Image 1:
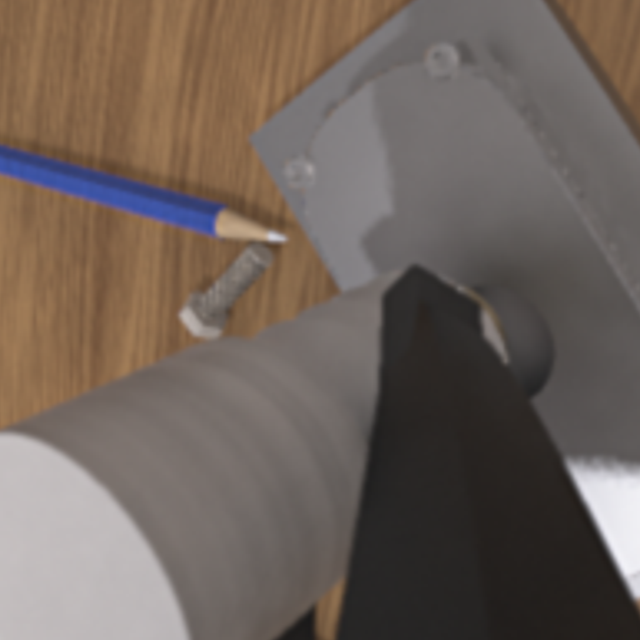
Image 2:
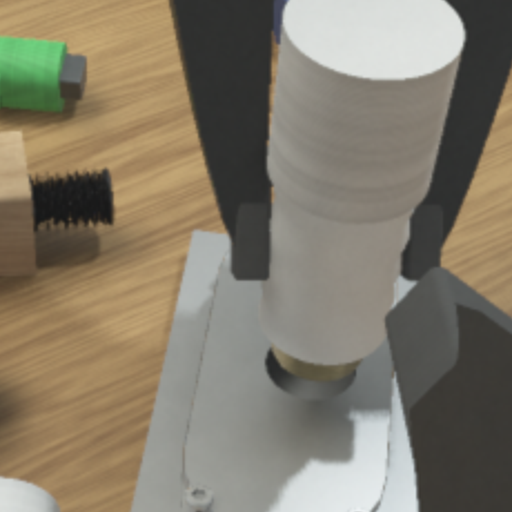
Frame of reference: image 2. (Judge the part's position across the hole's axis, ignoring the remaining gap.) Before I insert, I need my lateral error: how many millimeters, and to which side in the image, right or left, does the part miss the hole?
0.8 mm, right
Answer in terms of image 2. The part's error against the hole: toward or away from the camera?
Toward
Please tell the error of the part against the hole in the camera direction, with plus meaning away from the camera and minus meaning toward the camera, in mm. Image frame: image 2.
-4.8 mm
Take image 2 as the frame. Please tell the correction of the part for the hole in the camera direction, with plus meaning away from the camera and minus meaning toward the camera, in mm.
+4.8 mm
